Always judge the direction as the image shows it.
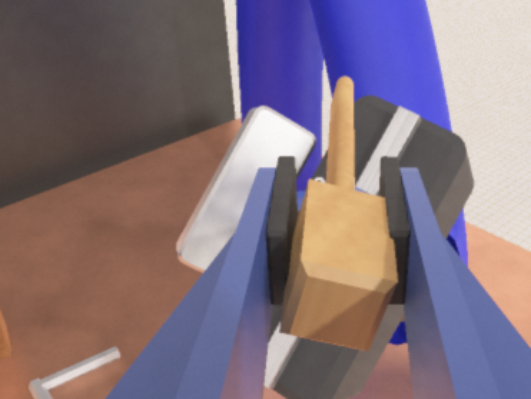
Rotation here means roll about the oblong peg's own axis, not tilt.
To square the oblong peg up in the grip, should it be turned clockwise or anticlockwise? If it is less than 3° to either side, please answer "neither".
Anticlockwise
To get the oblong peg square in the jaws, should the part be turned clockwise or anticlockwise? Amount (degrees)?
Anticlockwise, 15.3°
